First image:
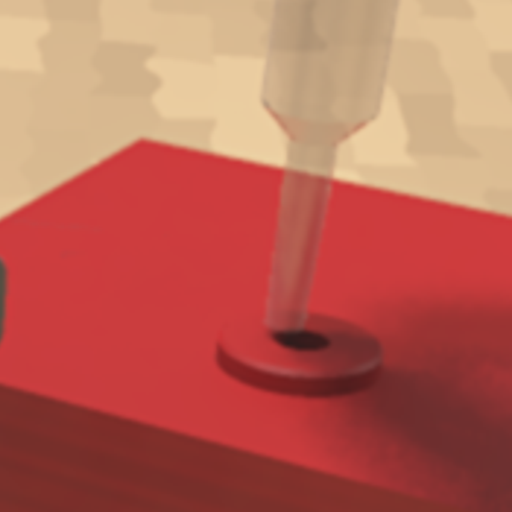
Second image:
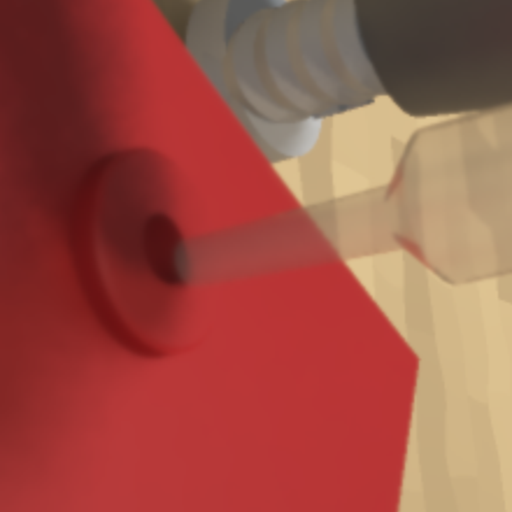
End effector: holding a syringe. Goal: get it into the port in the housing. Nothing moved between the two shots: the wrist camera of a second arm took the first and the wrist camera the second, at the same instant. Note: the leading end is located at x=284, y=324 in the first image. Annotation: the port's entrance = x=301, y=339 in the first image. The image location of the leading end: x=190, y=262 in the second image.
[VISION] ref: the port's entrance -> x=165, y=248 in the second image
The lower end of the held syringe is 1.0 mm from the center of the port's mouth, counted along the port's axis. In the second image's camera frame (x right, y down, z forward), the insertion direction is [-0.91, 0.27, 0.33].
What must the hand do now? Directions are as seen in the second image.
Swing the syringe's back end 2° further from the camera, pivoting on its leading end. Shift the syringe 1 mm toward the top of the picture and 1 mm nearer to the camera. Then push it straight in.
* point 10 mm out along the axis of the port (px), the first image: x=315, y=236
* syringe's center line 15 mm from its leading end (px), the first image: x=309, y=166
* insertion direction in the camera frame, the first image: [-0.03, 0.87, 0.49]
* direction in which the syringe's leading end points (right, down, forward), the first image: [-0.07, 0.88, 0.47]
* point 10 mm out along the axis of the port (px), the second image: x=282, y=219
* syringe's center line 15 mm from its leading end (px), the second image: x=369, y=222
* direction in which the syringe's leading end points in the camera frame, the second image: [-0.89, 0.26, 0.37]
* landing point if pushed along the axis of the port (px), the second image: x=179, y=265
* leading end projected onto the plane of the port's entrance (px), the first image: x=282, y=335
